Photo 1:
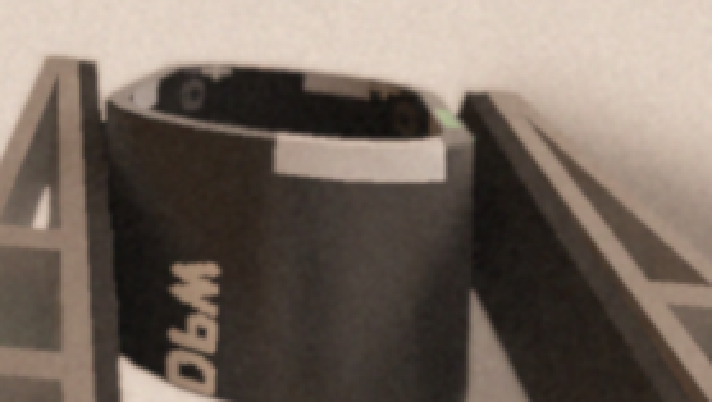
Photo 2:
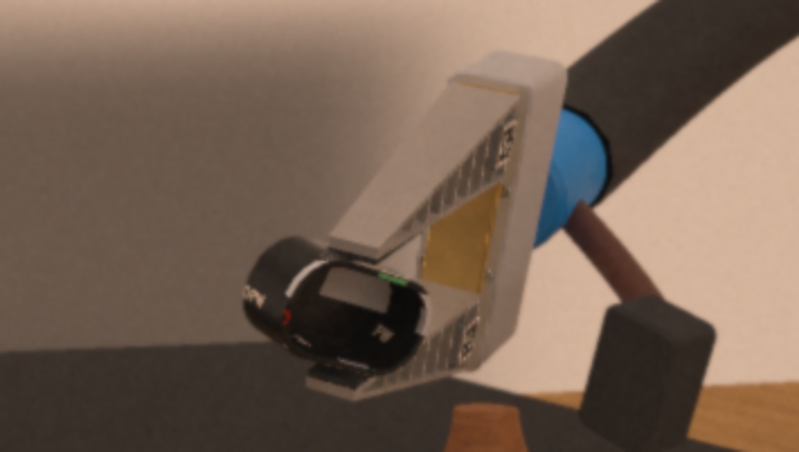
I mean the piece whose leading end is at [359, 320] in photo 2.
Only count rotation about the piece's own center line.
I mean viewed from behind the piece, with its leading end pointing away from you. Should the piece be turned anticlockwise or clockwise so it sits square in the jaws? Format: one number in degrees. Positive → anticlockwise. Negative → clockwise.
-20

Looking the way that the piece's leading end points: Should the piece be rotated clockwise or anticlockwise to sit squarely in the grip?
Clockwise
